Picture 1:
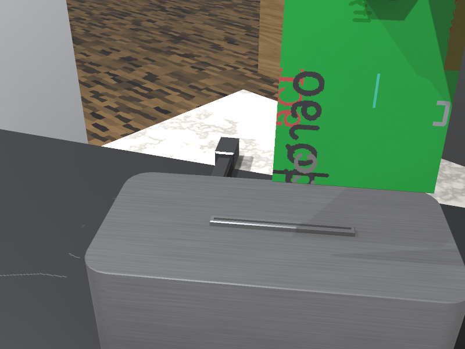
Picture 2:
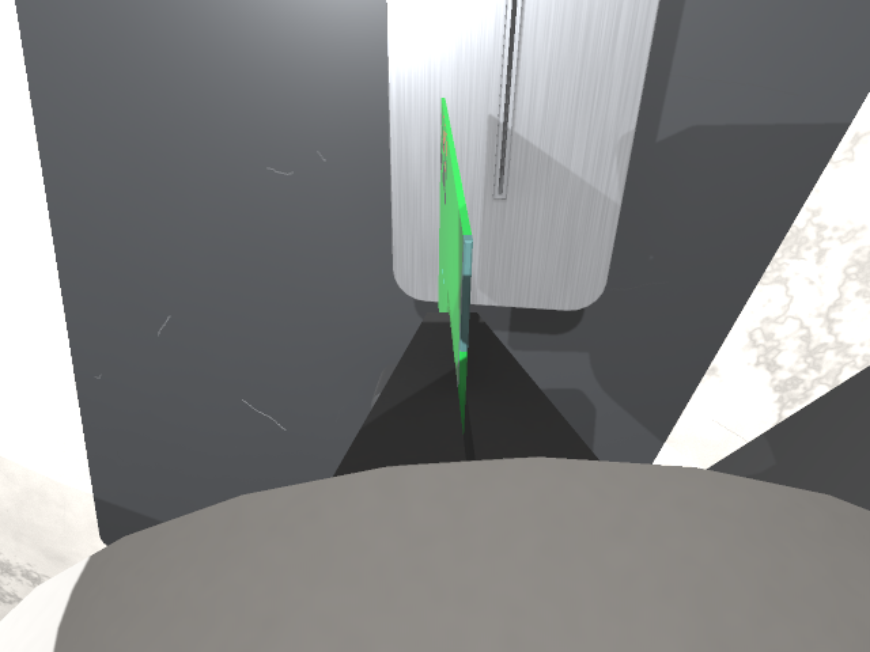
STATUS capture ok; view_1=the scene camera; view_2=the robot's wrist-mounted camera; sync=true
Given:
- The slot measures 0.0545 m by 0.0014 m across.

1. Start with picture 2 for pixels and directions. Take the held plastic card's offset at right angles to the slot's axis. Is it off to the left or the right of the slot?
left

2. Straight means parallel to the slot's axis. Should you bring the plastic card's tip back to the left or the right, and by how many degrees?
The right, 8°

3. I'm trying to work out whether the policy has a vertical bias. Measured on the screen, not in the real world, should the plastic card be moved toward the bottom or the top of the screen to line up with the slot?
Top

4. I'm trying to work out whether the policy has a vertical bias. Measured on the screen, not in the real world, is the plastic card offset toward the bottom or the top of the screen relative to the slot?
Bottom

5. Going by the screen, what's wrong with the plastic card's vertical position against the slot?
It's low
